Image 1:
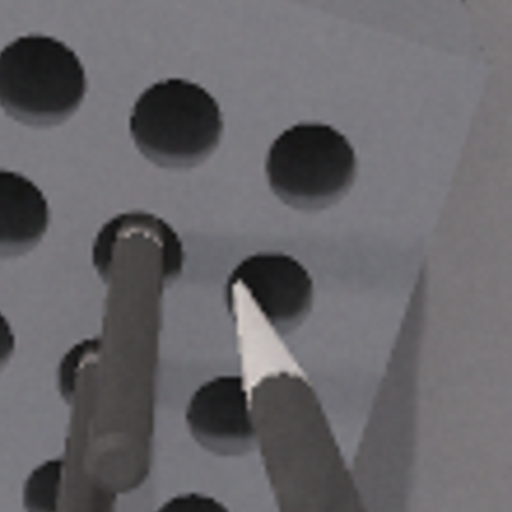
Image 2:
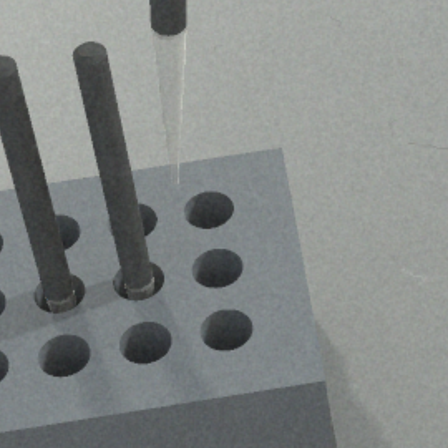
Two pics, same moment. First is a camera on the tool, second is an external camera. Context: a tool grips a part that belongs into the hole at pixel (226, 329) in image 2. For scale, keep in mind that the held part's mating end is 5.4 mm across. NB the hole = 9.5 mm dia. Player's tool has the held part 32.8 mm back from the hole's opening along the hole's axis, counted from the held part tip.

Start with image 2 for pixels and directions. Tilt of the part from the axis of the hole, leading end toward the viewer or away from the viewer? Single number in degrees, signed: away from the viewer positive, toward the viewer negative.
3

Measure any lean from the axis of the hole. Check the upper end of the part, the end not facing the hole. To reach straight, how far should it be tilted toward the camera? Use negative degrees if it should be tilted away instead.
-3°

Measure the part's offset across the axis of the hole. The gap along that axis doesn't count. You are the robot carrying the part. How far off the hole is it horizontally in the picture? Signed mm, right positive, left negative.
-4.4 mm

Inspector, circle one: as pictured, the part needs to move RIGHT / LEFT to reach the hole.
Right

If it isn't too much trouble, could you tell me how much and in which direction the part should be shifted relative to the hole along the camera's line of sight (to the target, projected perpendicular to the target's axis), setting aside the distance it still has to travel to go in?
6.9 mm toward the camera

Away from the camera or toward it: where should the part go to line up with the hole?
Toward it

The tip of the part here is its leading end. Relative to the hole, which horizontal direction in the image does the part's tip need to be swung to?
Right

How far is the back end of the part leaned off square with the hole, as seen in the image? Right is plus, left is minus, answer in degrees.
5°
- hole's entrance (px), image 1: (311, 167)
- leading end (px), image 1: (238, 288)
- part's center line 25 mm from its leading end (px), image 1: (266, 361)
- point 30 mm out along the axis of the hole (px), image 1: (322, 254)
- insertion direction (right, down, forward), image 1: [-0.08, -0.45, 0.89]
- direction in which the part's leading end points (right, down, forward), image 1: [-0.16, -0.39, 0.91]
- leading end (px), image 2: (174, 183)
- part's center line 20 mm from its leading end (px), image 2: (171, 102)
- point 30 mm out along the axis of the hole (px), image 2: (208, 219)
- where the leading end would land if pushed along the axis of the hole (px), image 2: (197, 304)
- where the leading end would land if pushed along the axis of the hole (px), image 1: (236, 189)

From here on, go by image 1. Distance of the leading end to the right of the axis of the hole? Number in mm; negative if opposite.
-8.0
